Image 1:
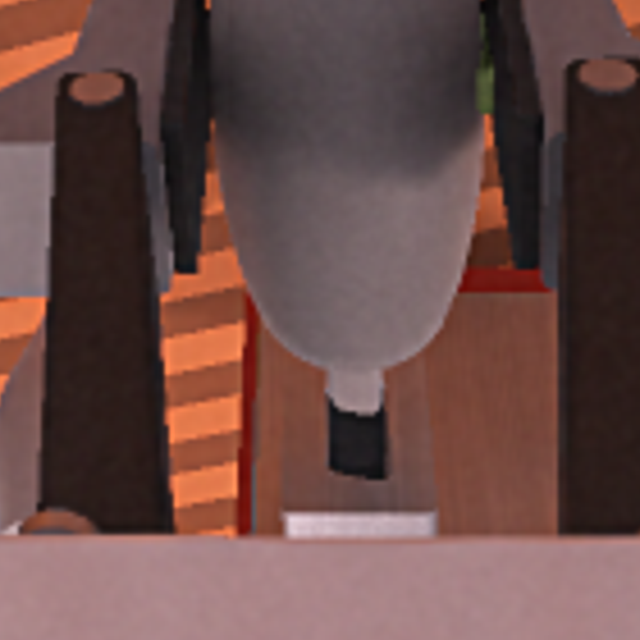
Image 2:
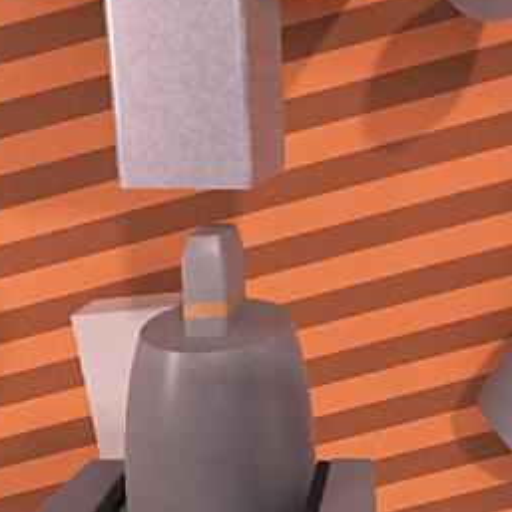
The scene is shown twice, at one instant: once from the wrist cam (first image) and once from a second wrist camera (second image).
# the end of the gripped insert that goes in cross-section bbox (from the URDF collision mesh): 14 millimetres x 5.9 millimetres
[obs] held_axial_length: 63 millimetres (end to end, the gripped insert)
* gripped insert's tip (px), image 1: [354, 380]
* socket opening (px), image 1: [356, 427]
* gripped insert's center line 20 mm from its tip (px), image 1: [350, 242]
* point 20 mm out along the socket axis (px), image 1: [351, 296]
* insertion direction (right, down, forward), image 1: [0.09, 0.86, 0.51]
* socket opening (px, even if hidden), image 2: [211, 176]
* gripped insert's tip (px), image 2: [213, 229]
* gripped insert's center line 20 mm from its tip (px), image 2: [220, 360]
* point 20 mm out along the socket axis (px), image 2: [218, 311]
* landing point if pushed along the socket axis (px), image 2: [210, 176]
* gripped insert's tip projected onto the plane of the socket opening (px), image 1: [356, 428]

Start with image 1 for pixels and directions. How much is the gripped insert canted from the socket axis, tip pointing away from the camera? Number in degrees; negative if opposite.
0

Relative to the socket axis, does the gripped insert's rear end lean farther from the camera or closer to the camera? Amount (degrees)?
0°
